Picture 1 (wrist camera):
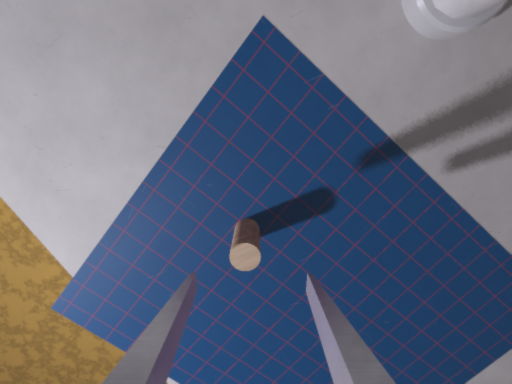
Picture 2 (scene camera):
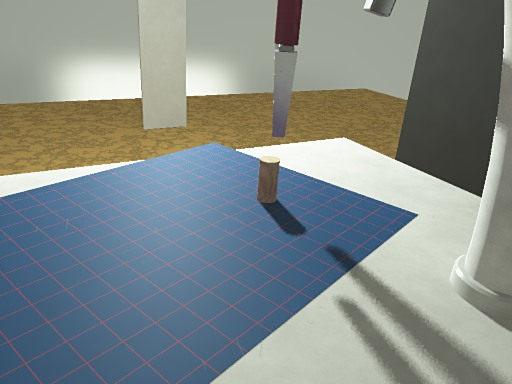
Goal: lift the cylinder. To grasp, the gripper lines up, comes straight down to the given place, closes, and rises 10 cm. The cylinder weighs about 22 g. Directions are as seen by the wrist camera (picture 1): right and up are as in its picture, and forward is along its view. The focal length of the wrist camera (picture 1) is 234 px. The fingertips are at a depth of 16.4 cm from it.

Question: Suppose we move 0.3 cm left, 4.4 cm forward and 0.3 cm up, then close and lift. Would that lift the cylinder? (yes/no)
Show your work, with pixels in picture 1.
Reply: Open fingertips: (205, 258) and (292, 259)
Their height above the table: 6.3 cm
Way in: clear.
Between the pads: nothing. They close 0.2 cm short of it.
Answer: no
